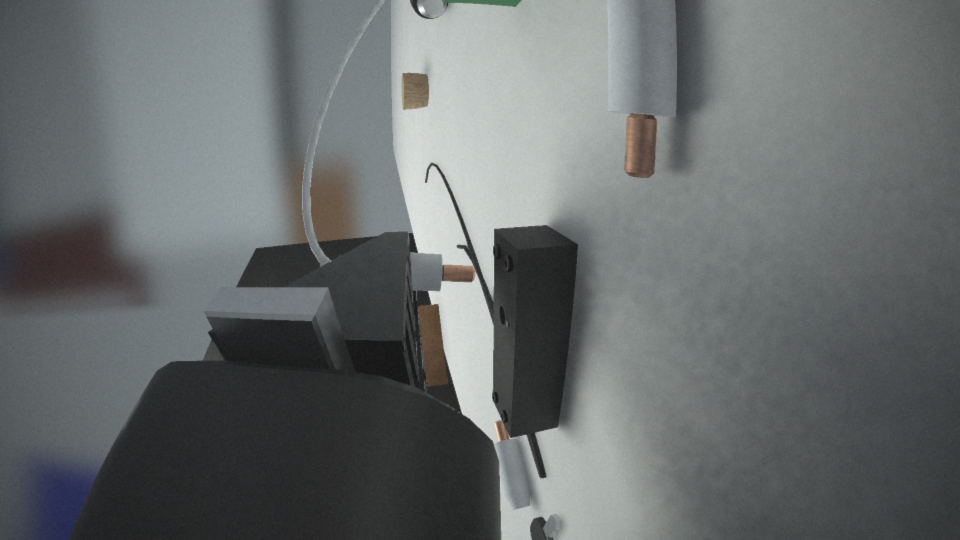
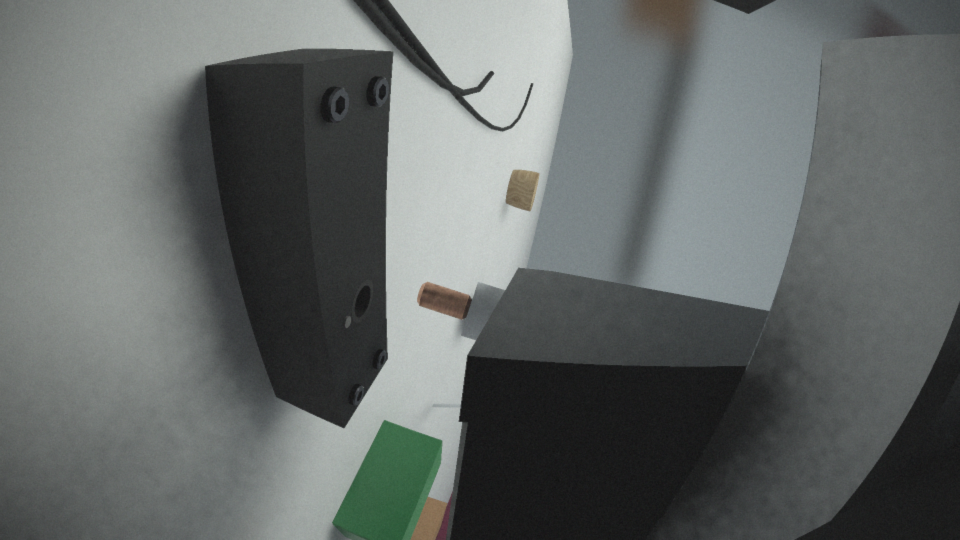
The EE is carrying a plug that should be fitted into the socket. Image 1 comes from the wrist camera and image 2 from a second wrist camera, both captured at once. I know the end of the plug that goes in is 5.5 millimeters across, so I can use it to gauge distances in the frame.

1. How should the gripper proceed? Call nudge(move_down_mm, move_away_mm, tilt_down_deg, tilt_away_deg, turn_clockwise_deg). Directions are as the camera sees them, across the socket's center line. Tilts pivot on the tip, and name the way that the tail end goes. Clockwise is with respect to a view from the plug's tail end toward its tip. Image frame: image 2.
nudge(4.8, -16.9, -2, -8, 0)

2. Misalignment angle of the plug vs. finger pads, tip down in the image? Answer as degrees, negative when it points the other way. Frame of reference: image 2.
-10
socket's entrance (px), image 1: (502, 315)
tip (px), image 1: (474, 274)
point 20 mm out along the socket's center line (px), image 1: (436, 323)
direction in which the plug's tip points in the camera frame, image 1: [0.98, 0.05, 0.17]
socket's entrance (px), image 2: (362, 301)
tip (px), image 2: (419, 292)
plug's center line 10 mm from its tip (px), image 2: (464, 307)
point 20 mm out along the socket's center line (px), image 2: (472, 335)
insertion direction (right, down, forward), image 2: [-0.95, -0.25, 0.17]
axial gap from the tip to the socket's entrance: 5 mm
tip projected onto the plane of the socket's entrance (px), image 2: (399, 286)
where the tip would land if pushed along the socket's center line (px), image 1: (488, 272)

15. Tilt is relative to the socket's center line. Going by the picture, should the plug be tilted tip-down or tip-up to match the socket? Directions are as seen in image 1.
tip-up

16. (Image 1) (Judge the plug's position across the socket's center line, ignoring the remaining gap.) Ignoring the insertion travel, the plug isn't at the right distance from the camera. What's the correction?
Bring it closer to the camera.
